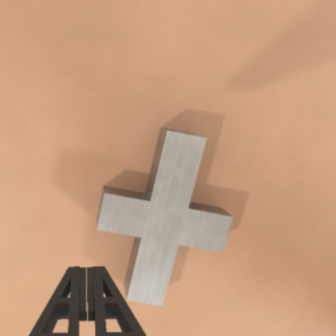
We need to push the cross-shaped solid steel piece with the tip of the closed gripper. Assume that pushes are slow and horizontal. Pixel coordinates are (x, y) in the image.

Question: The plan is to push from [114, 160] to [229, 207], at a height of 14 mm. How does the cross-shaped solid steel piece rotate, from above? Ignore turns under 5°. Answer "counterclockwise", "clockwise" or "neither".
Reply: clockwise
